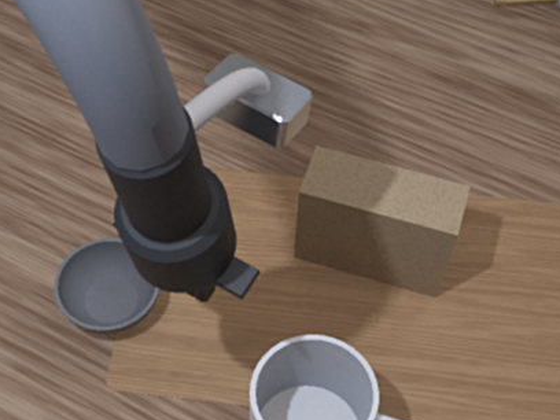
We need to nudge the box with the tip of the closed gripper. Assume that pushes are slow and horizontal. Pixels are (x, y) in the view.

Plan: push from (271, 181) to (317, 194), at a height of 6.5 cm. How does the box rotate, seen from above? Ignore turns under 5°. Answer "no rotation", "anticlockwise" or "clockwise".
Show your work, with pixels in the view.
In the view, it goes mostly right.
The center of mass is at (377, 223). Projected to the push's height, it's at (380, 210).
The push's line passes through the center of mass.
Pushing right, through the center of mass, slides it with almost no turn.
Answer: no rotation
